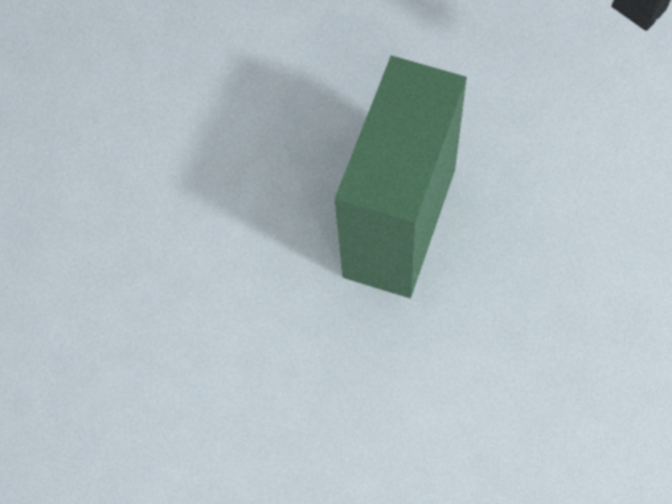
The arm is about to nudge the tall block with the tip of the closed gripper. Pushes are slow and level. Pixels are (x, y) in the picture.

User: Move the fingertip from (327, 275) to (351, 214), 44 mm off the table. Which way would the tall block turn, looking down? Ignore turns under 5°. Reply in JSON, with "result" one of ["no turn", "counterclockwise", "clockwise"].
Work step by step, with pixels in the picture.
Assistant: In the picture, it goes mostly up.
The center of mass is at (401, 182). Projected to the push's height, it's at (401, 170).
The push's line passes left of the center of mass.
Pushing up, left of the center of mass, turns it clockwise.
Answer: {"result": "clockwise"}
